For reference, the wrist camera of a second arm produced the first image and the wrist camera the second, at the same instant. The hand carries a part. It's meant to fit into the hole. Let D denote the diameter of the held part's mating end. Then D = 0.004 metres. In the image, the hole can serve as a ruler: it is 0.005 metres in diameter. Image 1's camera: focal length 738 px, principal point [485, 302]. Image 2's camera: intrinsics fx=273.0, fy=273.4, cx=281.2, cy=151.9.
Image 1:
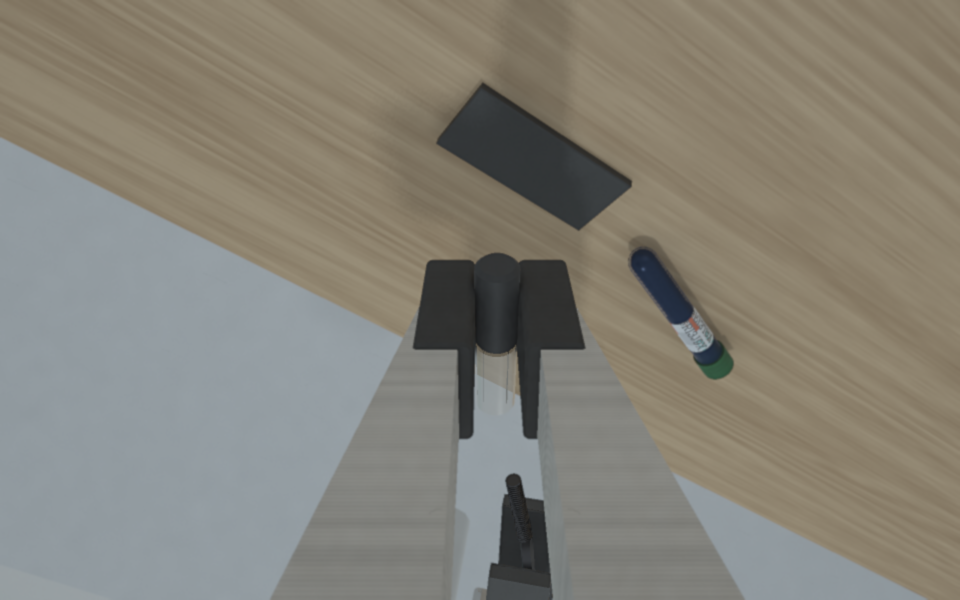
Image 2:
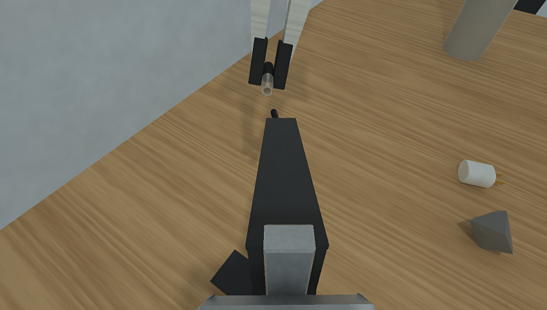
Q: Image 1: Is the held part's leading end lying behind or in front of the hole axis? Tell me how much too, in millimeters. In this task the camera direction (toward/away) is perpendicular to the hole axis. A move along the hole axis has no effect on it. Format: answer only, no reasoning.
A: in front, 2.0 mm
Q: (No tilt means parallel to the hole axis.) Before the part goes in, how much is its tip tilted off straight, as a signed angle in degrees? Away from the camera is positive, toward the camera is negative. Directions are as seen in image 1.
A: +3°
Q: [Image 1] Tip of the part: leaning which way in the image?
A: Left
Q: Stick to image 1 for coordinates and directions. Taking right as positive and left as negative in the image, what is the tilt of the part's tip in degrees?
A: -9°
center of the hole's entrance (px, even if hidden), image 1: [495, 400]
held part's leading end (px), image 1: [513, 479]
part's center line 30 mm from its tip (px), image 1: [527, 549]
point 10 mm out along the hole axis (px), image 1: [494, 429]
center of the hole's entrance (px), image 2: [267, 90]
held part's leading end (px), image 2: [273, 111]
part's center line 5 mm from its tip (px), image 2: [274, 116]
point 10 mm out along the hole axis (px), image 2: [266, 98]
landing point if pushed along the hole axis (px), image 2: [273, 89]
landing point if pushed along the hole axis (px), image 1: [516, 408]
